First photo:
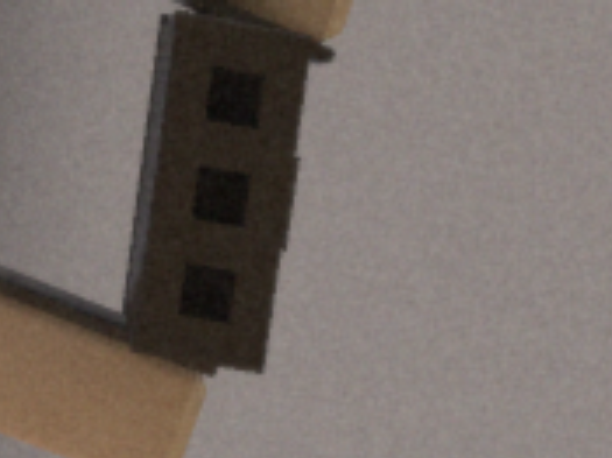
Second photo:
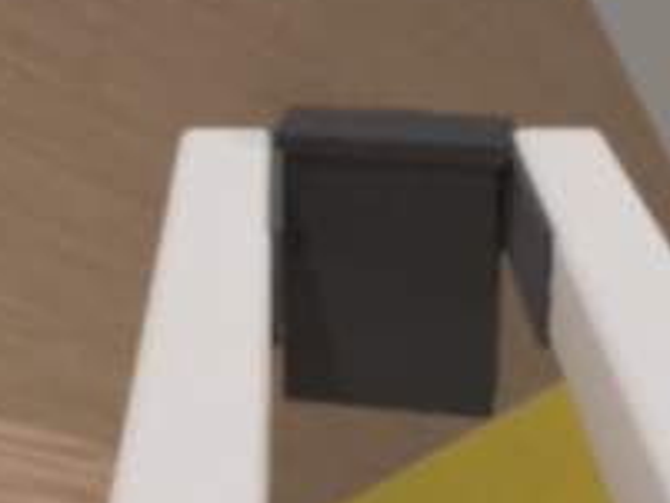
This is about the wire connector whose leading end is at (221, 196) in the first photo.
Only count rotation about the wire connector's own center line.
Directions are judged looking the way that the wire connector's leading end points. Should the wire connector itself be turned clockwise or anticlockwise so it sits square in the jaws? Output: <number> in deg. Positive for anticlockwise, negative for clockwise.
12
